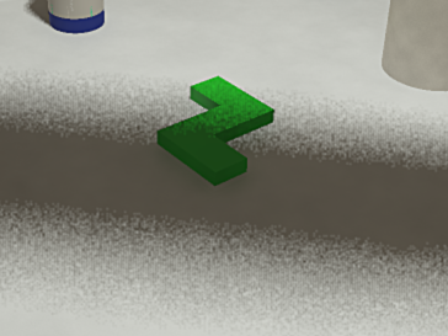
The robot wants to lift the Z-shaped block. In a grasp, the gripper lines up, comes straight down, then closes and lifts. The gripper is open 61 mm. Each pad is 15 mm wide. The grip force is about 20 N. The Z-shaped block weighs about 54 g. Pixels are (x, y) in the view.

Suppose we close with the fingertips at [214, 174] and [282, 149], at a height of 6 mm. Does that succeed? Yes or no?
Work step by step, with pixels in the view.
Way in: a finger hits the Z-shaped block at [218, 171].
Answer: No
